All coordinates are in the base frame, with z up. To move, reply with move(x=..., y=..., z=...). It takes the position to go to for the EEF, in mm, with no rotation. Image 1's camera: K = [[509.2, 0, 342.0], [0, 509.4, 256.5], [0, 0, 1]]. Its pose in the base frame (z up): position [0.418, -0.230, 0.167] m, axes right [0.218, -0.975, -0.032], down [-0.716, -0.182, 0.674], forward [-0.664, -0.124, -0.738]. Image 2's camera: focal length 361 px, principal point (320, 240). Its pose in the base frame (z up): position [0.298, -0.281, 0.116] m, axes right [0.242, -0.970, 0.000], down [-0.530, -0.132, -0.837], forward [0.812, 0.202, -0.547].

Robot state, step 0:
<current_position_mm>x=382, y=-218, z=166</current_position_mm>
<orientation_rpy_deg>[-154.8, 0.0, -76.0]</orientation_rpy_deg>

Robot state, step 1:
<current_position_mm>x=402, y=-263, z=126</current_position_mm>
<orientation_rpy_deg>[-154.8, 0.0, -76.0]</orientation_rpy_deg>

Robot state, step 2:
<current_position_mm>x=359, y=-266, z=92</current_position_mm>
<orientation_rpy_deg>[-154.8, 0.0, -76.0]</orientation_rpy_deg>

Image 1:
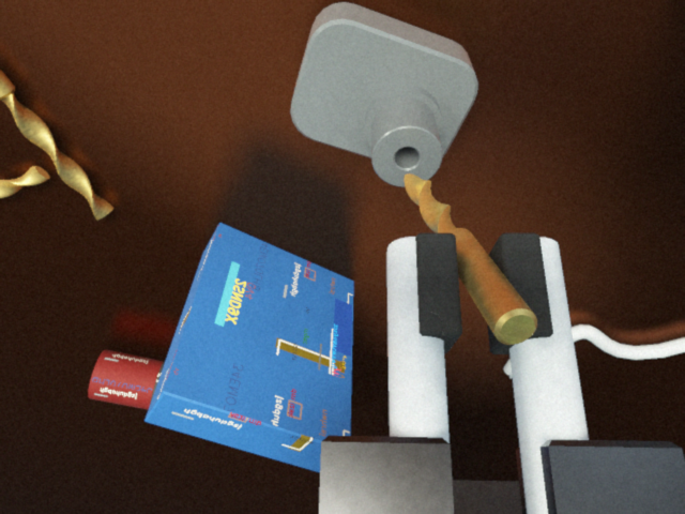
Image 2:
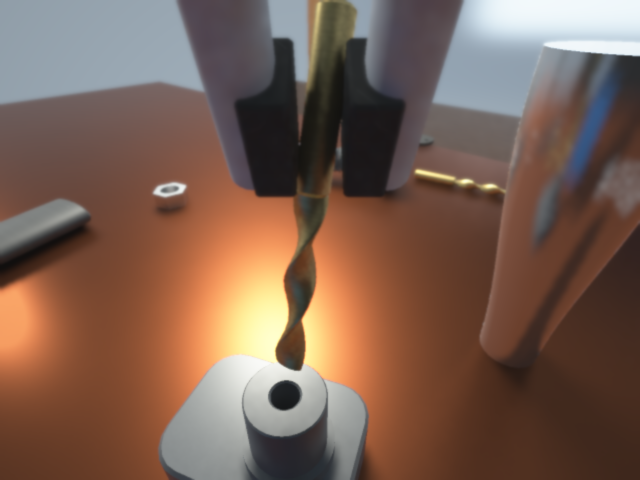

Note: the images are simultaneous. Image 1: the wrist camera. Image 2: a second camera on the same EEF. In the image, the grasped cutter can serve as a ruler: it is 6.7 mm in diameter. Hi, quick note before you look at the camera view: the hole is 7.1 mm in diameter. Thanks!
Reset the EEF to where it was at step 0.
move(x=382, y=-218, z=166)
